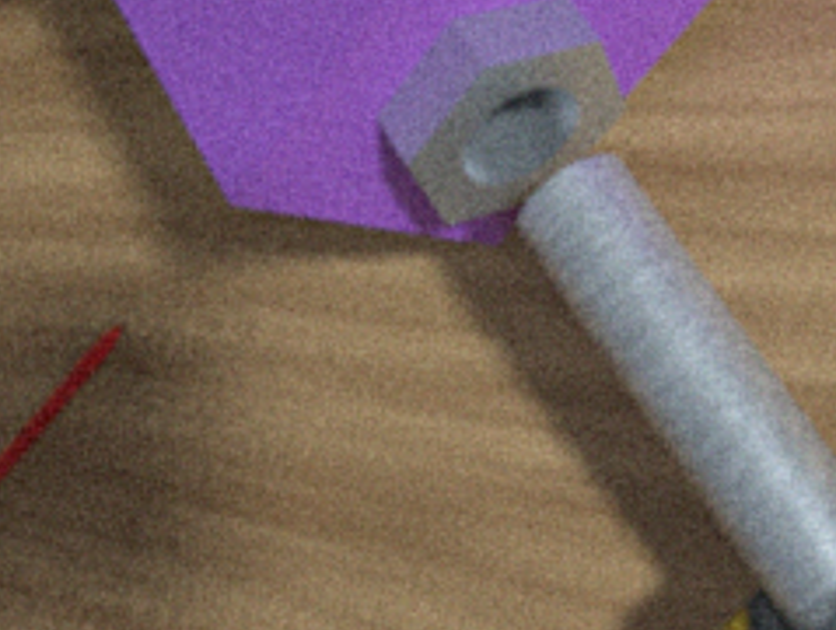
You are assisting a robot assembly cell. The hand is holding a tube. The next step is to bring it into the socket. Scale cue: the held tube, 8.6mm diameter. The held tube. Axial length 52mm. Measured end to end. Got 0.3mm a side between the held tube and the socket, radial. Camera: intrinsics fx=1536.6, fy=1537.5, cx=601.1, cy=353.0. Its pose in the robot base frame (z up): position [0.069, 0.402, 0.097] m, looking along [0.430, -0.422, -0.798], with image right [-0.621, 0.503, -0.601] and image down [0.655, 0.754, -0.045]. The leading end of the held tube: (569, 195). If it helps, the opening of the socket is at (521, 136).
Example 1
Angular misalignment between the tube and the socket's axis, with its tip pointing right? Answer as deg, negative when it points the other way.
0
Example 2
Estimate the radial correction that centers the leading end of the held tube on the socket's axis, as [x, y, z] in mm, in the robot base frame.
[-0.6, 0.0, 2.1]
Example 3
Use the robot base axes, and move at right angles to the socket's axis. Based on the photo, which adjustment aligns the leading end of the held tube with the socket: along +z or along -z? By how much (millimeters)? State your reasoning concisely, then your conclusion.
Move right ≈ -0.4 mm, along [-0.90, 0.00, -0.44]
Move farther from the camera ≈ -2.1 mm, along [0.44, 0.00, -0.90]
z: -0.4 × -0.44 + -2.1 × -0.9 = 2.1 mm
=> +z, 2.1 mm
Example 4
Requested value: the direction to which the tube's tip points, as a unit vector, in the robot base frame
[-0.06, -0.99, 0.13]
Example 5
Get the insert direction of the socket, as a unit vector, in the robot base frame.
[0.00, -1.00, 0.00]
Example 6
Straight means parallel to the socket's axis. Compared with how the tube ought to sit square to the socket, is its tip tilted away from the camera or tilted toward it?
Toward it
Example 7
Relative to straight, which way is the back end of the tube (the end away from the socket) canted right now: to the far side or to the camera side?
Far side
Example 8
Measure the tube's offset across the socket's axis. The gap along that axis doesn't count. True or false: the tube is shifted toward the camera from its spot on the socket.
False
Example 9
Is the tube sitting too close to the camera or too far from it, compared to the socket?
Too far
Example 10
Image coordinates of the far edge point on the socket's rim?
(541, 165)
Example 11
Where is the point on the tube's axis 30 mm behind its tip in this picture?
(822, 555)
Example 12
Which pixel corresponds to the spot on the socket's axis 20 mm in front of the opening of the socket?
(672, 354)
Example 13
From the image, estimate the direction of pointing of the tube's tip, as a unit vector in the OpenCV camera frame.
[-0.54, -0.79, 0.29]
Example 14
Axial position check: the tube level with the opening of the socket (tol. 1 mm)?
no
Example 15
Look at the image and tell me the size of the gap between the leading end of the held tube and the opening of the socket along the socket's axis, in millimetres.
4.9 mm
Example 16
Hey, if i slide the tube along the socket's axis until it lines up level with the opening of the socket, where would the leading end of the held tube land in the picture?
(535, 146)
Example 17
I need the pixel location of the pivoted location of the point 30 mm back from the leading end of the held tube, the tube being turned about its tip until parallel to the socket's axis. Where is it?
(813, 546)
